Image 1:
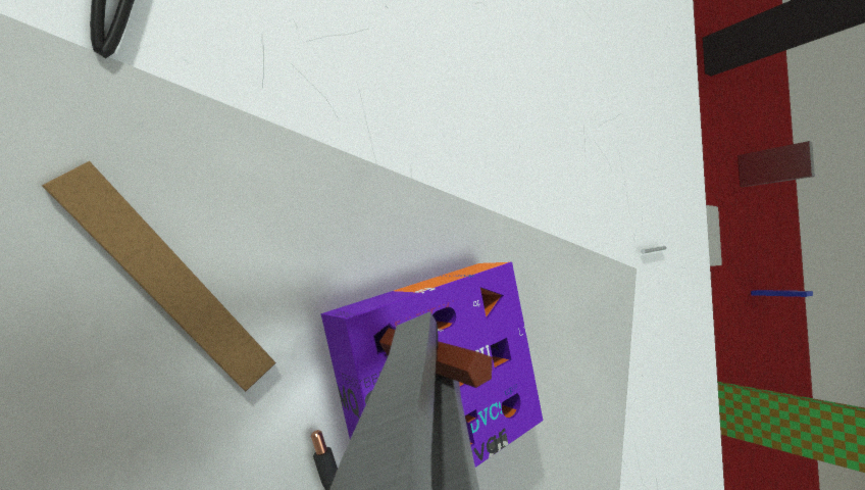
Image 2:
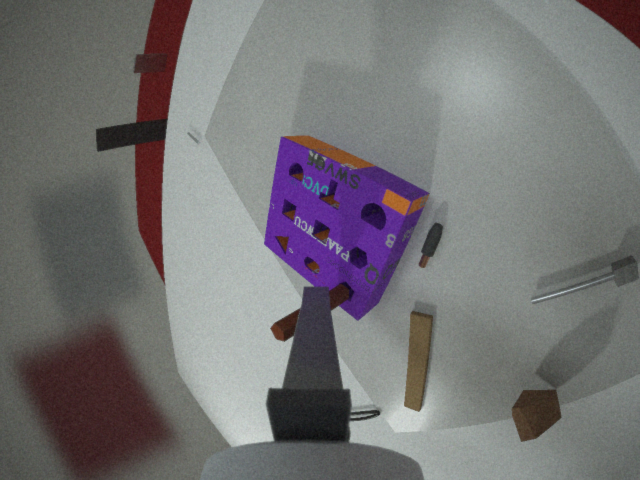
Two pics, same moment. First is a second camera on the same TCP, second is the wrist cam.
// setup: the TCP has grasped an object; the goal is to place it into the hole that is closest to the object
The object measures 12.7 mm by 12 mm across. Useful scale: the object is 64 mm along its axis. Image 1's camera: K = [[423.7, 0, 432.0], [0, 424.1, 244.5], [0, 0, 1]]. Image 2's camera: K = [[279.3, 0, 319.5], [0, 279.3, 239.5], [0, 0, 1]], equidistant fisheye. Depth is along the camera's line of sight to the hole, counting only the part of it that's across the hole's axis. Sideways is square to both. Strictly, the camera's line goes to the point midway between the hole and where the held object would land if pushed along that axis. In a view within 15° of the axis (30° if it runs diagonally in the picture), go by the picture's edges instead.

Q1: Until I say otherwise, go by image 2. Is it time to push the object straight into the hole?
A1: No. Turn the object 19° clockwise, as seen from its back end. Then push it straight in.
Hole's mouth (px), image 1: (388, 341)
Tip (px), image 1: (391, 341)
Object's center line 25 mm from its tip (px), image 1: (420, 350)
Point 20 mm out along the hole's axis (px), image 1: (410, 346)
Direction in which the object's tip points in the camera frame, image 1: [-0.58, 0.03, 0.81]
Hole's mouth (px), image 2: (345, 291)
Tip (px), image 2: (343, 291)
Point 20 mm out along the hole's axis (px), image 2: (327, 303)
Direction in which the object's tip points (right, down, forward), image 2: [0.65, -0.26, 0.71]
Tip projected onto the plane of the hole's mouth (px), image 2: (344, 290)
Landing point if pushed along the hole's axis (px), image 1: (389, 340)
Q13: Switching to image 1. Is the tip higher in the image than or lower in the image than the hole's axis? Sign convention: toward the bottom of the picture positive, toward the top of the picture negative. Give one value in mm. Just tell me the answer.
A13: -0.3
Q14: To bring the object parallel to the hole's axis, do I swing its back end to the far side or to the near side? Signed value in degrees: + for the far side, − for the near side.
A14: -1
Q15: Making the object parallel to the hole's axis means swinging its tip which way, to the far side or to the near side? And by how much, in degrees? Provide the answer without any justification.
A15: Far side, 1°
